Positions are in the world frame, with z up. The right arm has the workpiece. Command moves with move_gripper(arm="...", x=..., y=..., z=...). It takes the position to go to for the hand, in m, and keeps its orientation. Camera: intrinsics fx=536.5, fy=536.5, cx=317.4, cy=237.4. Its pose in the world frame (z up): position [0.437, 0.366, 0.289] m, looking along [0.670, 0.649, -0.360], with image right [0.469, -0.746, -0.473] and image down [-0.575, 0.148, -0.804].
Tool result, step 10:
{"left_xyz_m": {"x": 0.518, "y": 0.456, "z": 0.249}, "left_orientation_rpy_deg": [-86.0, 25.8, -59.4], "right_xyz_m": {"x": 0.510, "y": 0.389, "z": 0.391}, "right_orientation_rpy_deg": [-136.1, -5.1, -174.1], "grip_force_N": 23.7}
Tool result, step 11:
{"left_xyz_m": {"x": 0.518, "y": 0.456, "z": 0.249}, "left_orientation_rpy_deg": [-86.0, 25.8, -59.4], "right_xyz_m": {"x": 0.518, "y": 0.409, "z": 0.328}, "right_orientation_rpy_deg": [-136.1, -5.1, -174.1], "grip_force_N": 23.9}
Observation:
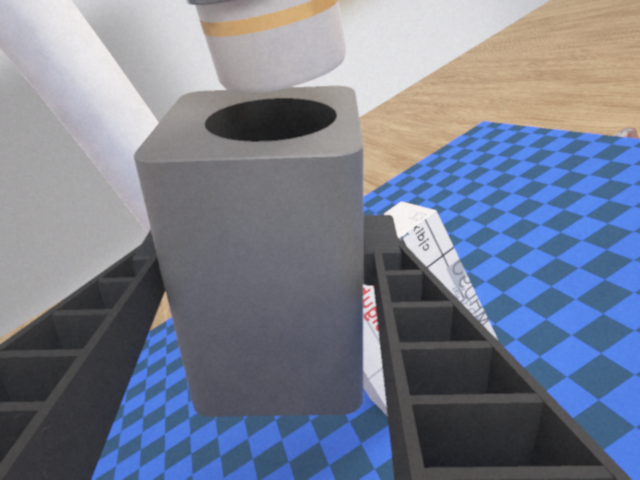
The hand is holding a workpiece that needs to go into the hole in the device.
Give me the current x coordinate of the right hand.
0.518 m

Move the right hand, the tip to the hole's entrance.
move_gripper(arm="right", x=0.517, y=0.417, z=0.321)

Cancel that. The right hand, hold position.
move_gripper(arm="right", x=0.518, y=0.409, z=0.328)

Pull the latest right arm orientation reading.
[-136.1, -5.1, -174.1]
